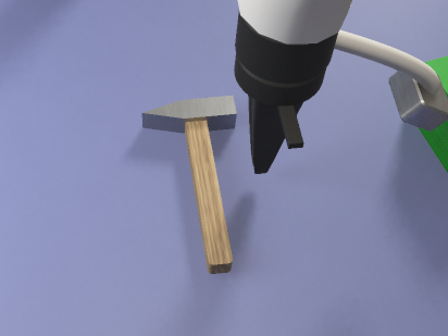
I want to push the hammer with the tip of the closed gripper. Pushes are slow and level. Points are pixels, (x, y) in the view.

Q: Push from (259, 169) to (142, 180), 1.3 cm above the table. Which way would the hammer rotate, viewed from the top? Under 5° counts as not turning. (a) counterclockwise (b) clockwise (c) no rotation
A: b
